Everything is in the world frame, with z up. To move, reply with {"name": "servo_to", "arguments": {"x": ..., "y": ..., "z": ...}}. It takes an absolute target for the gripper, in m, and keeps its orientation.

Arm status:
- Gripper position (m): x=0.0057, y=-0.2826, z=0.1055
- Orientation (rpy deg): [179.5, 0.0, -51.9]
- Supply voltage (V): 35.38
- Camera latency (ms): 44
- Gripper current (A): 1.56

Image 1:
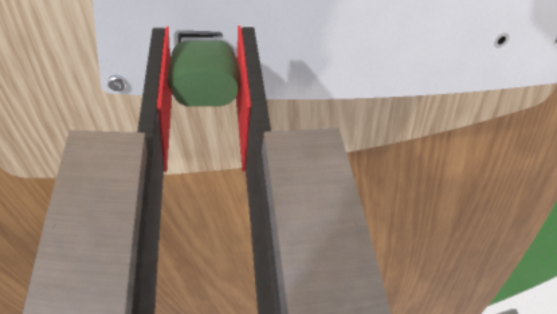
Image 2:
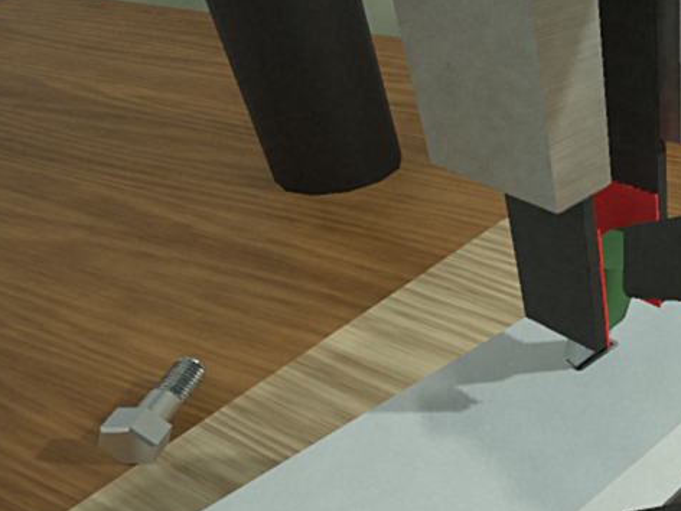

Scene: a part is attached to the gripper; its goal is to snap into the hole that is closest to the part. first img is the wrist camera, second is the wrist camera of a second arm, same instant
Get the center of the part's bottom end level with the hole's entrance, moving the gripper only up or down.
{"name": "servo_to", "arguments": {"x": 0.0057, "y": -0.2826, "z": 0.1036}}
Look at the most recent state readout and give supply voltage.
35.38 V
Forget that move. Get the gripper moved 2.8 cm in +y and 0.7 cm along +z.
{"name": "servo_to", "arguments": {"x": 0.0057, "y": -0.2546, "z": 0.1125}}
